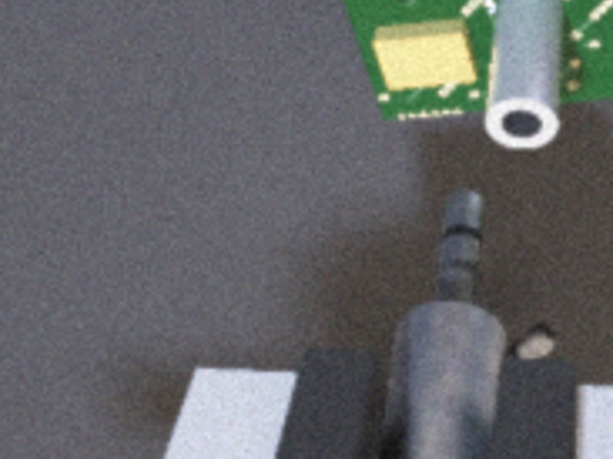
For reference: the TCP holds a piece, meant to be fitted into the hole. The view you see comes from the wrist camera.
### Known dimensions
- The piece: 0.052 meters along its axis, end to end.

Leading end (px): [466, 198]
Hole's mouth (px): [521, 123]
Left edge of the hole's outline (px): [500, 121]
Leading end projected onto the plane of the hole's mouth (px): [473, 135]
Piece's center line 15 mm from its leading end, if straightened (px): [450, 346]
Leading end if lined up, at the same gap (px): [516, 187]

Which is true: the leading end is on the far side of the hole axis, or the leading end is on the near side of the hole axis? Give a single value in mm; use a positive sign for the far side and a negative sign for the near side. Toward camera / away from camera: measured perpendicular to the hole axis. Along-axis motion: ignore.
+2

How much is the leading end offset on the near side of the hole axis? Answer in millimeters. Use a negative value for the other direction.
-2
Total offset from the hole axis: 5 mm
